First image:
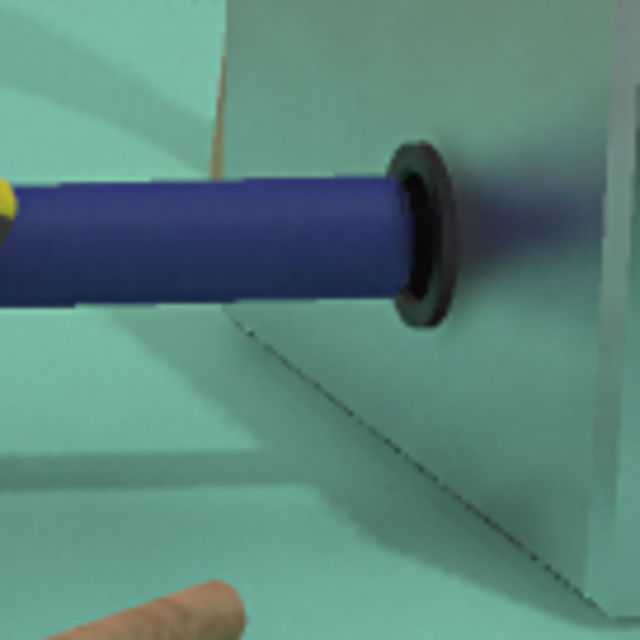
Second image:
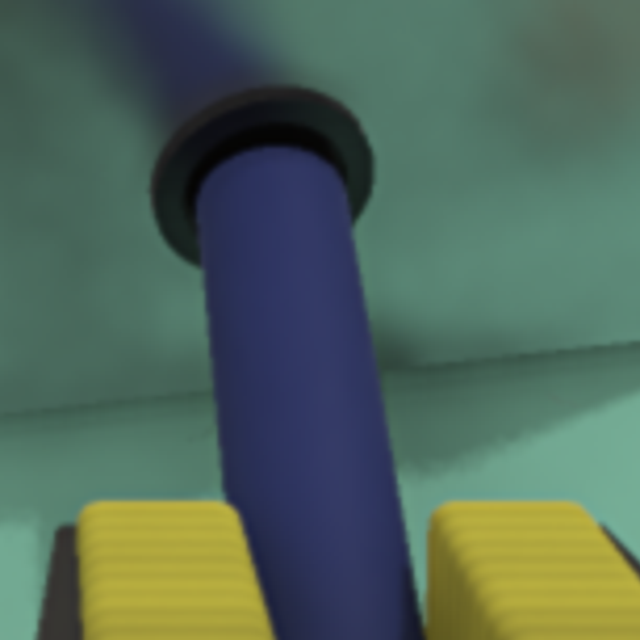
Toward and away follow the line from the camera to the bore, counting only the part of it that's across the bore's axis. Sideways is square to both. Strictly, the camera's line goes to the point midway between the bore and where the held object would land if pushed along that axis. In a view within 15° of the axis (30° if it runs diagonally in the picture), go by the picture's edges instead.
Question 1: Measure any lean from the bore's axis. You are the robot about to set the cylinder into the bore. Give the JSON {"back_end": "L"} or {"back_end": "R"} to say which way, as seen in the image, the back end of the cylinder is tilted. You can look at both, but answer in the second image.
{"back_end": "L"}

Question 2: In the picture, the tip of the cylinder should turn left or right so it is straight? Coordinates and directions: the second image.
left
